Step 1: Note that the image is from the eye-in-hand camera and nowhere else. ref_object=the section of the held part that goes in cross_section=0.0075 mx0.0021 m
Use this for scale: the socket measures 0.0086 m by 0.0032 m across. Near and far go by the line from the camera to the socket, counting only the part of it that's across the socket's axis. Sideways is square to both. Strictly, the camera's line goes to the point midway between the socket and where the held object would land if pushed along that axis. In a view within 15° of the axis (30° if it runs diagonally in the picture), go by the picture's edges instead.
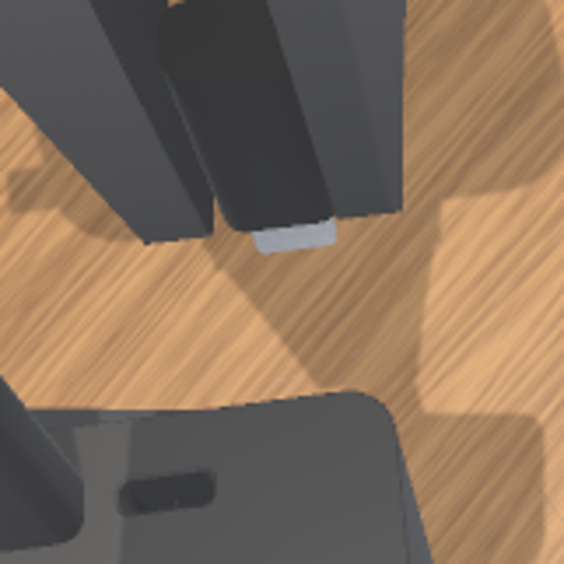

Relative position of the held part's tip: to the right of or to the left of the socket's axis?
right
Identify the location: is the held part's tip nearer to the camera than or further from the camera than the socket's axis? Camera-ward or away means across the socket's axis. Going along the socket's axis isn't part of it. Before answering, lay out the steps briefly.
Tip at (297, 239), socket at (165, 491)
Gap along the axis ≈ 5.9 mm
Pushed straight in, it lands at (306, 267)
Its miss has a component of 141.8 px further from the camera
Scale that way ≈ 9.58 px/mm
Offset = 141.8 / 9.58 = 14.8 mm
Final answer: further
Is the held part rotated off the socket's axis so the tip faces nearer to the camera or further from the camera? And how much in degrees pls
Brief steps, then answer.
Tip at (297, 239)
30 mm back along its center line: (239, 66)
If it were straight, that would be at (238, 62)
The difference has a component of 4.0 px nearer to the camera
At about 10.61 px/mm, that's 4.0 / 10.61 = 0.4 mm
Its rear end leans asin(0.4 / 30) = 1° that way, so its tip points further from the camera
Final answer: 1° further
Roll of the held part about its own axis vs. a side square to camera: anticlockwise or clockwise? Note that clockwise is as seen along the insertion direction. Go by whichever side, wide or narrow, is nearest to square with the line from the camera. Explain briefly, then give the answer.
Across its tip, its midline runs from (257, 244) to (337, 234)
Square to the camera, that would run from (259, 252) to (335, 227)
So it's rolled about 12° clockwise
Final answer: clockwise
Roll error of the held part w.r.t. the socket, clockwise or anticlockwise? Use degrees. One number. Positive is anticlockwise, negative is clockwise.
0
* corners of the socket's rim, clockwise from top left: (118, 481), (212, 468), (213, 501), (119, 514)
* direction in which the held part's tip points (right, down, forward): [0.02, 0.46, 0.89]
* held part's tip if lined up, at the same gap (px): (151, 469)
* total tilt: 1°
